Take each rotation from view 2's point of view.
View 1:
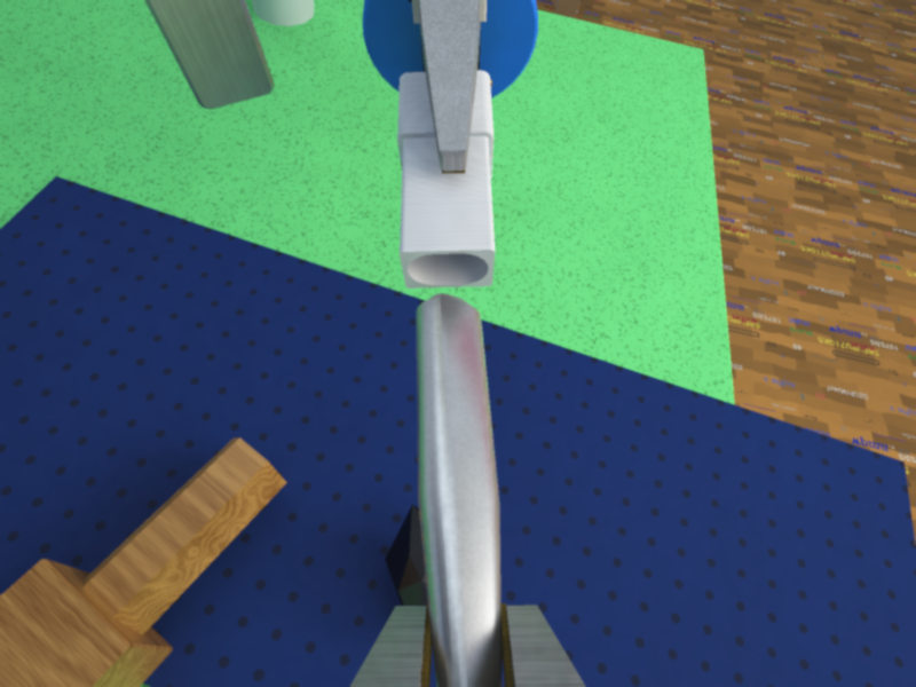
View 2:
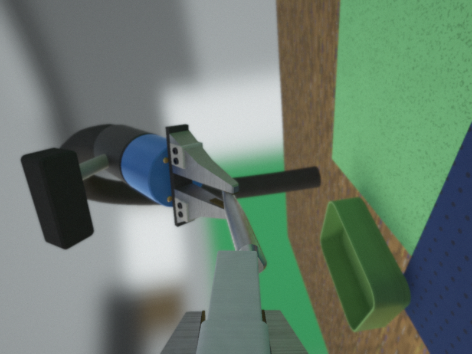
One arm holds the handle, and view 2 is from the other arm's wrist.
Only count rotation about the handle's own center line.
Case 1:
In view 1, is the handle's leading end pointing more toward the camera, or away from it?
away
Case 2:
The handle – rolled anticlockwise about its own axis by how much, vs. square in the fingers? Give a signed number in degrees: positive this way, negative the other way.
+28
